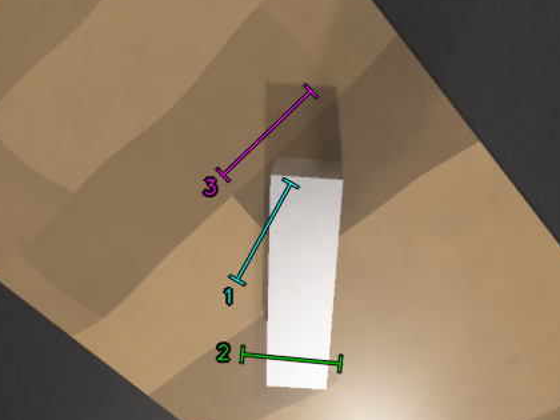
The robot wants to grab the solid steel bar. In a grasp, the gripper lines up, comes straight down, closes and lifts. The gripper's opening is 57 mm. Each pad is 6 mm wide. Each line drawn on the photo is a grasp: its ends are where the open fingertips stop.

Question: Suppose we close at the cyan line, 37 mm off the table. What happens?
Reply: The fingers miss it, and close on air.
